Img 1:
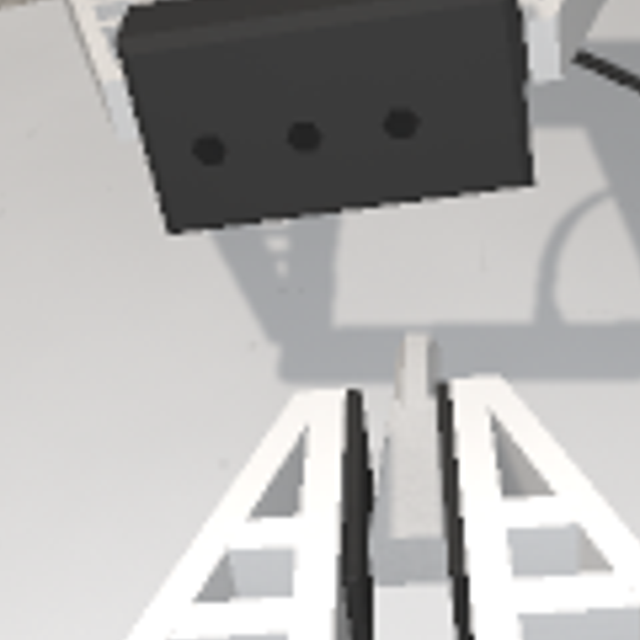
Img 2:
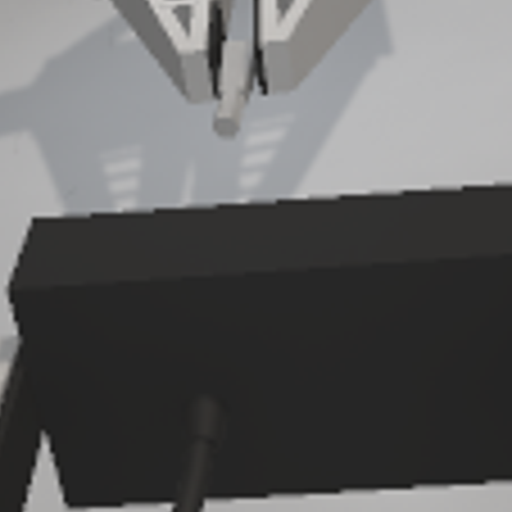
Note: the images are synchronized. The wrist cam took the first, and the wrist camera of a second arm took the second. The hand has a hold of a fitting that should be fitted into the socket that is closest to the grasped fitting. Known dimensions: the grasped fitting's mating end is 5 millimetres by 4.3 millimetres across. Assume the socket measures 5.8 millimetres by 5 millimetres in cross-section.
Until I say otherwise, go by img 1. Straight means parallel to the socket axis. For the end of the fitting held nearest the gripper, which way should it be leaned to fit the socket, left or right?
right
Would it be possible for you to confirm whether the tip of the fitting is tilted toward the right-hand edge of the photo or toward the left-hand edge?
It is tilted toward the right-hand edge.
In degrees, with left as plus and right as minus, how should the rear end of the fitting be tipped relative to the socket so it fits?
-3.7°
